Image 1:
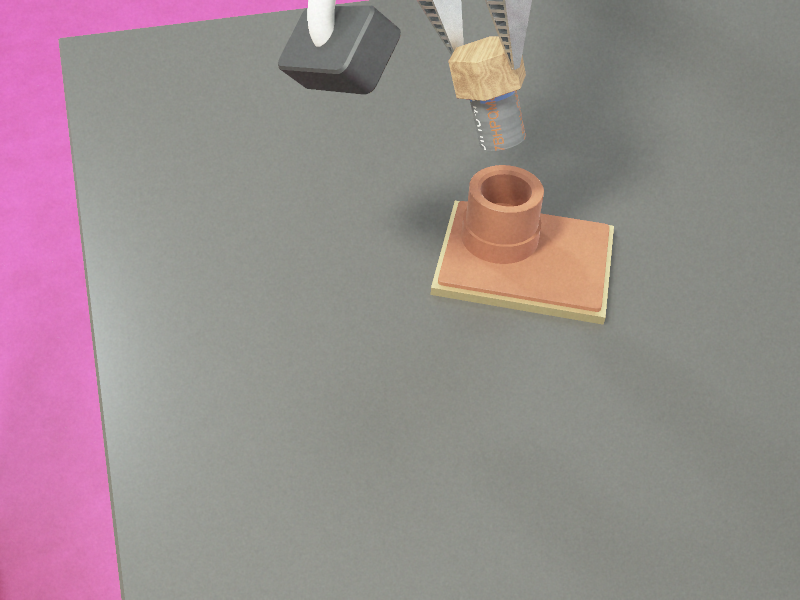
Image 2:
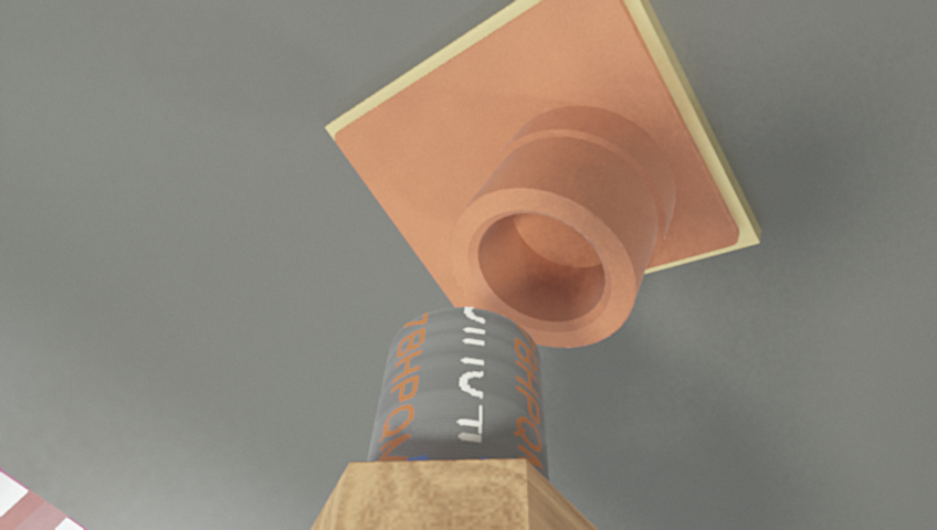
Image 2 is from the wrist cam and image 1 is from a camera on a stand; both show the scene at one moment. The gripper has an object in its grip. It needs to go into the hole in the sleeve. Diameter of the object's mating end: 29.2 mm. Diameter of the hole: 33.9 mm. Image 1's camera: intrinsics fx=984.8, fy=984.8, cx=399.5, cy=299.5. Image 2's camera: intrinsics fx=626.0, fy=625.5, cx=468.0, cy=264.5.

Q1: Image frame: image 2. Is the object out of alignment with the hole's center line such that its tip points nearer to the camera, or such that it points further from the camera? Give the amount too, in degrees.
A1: 9° further
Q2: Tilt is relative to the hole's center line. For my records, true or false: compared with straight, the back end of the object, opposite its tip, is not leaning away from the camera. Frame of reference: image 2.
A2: True
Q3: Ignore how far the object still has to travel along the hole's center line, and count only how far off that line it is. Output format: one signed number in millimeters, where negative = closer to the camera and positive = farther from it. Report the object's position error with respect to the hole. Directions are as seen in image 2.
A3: -10.0
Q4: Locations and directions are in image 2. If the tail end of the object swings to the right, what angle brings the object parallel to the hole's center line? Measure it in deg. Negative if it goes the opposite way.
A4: -20
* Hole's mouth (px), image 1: [506, 187]
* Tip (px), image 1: [502, 140]
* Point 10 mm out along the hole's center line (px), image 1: [508, 175]
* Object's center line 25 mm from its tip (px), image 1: [494, 102]
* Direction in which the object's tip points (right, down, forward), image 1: [0.24, 0.84, 0.49]
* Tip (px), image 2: [464, 364]
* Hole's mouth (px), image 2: [536, 274]
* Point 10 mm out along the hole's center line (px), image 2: [522, 299]
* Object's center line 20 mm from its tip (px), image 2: [458, 452]
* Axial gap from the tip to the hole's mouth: 4.35 cm
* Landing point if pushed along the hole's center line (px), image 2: [538, 240]
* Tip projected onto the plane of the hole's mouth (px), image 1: [495, 194]
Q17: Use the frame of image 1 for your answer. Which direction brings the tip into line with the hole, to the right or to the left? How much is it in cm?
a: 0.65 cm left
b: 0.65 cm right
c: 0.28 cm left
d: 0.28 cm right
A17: b
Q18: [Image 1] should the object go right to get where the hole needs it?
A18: yes
